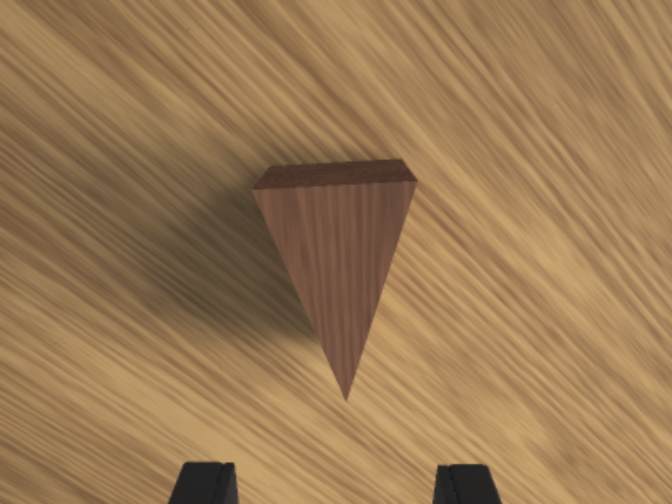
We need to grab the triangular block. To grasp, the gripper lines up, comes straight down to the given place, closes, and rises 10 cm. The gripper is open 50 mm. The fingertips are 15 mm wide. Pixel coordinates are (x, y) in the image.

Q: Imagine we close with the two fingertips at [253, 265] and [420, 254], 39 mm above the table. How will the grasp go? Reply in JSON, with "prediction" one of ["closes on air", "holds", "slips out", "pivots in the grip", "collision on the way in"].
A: {"prediction": "holds"}
